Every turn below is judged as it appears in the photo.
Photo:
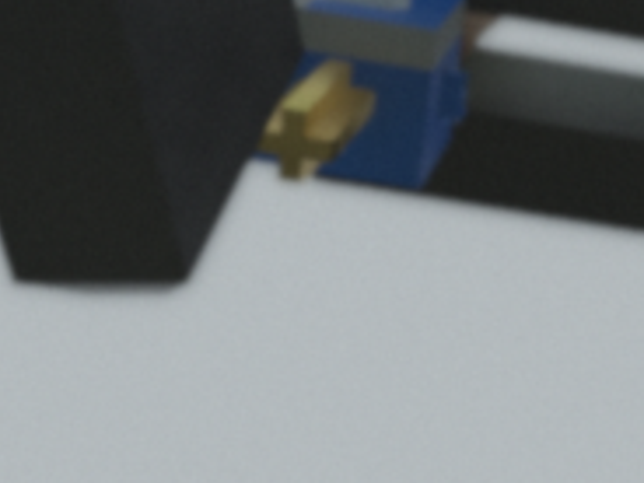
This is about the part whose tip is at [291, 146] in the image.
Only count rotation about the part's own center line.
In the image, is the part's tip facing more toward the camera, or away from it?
toward
